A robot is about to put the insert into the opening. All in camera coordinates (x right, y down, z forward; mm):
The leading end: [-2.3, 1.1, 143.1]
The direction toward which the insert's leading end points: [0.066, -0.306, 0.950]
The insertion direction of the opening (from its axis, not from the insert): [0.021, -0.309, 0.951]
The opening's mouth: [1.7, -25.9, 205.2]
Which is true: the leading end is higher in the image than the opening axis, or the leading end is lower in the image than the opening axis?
Lower

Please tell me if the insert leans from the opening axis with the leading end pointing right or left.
Right

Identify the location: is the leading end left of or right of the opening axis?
Left
